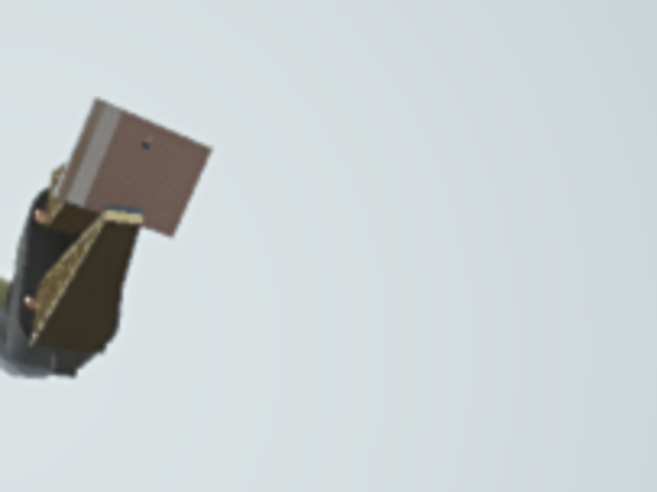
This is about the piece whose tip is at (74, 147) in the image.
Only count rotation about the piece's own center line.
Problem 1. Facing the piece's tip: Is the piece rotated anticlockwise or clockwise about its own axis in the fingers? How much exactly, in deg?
Clockwise, 27°

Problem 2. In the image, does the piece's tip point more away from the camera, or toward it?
Toward

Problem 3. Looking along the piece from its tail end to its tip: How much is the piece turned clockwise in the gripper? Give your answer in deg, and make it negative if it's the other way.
-27
